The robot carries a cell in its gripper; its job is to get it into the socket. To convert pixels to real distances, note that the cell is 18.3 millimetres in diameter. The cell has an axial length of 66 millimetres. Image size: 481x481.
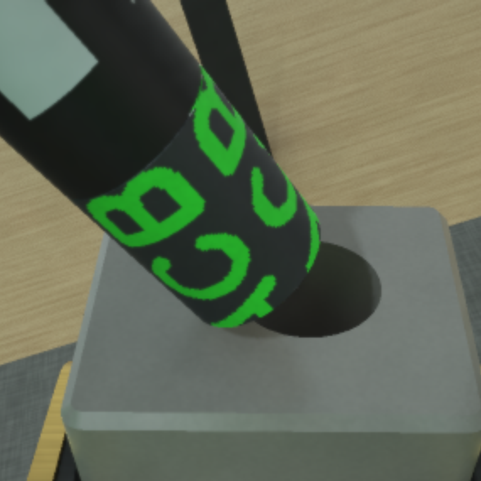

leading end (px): (254,263)
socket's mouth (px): (307,286)
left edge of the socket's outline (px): (233,284)
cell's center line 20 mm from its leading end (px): (143,143)
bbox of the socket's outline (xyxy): [234, 240, 381, 337]
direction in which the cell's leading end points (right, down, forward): [0.53, 0.47, 0.71]
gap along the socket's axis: 0.0079 m
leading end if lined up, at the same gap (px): (310,236)
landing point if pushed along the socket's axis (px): (255,313)
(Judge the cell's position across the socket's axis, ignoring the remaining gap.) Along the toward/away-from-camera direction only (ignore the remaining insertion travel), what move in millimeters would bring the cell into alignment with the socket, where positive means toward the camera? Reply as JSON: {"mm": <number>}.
{"mm": -5.4}
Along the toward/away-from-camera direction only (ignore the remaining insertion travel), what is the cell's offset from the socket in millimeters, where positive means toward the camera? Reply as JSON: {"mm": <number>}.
{"mm": 5.4}
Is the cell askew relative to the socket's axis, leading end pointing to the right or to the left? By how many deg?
right, 32.5 degrees
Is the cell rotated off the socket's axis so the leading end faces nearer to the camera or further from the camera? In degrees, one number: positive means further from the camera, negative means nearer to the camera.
7.4
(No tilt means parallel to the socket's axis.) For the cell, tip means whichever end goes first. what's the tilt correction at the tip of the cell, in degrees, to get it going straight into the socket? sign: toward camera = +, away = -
+7.4°
